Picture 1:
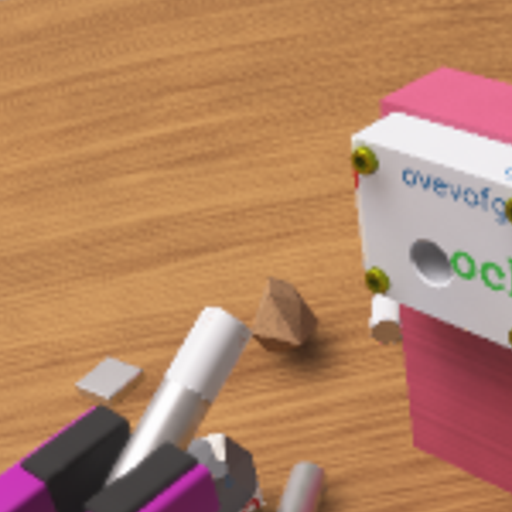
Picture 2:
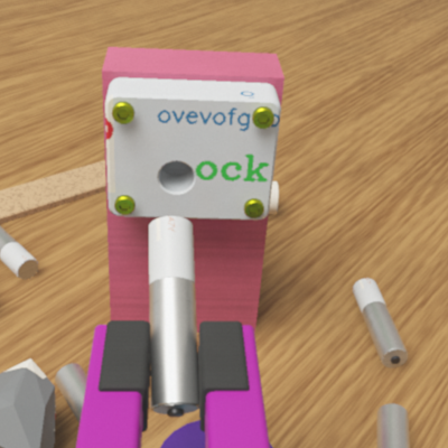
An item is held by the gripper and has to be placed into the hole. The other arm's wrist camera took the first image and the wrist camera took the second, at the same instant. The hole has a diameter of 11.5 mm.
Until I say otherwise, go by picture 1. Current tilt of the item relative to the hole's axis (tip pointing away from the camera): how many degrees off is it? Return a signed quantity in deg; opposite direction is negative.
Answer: -19
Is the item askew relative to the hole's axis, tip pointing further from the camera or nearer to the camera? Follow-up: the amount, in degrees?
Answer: 19 deg nearer
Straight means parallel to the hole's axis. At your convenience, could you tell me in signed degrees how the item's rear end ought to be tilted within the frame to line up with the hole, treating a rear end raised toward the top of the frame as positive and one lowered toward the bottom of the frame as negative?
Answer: +24°
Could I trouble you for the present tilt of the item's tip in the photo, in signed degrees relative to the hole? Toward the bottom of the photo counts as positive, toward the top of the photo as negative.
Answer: -24°
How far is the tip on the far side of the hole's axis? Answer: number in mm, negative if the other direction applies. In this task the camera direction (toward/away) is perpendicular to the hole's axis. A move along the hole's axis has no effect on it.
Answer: -10.9
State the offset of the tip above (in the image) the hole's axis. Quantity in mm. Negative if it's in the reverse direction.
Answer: 14.5
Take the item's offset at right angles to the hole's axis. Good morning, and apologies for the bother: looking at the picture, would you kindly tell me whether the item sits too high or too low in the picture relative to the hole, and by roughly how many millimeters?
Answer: Too high, by 14.5 mm
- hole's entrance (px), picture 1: x=430, y=263
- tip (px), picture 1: x=229, y=319
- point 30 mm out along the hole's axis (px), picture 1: x=340, y=328
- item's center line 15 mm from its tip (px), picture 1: x=189, y=388
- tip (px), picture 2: x=170, y=225
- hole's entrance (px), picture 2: x=176, y=177
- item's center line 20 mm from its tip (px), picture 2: x=172, y=303
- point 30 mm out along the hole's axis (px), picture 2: x=175, y=228
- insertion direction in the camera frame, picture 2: [-0.04, -0.55, 0.83]
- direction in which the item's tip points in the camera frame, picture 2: [-0.05, -0.89, 0.45]
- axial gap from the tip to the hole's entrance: 56.5 mm
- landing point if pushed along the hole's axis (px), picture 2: x=172, y=125
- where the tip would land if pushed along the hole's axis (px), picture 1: x=420, y=192
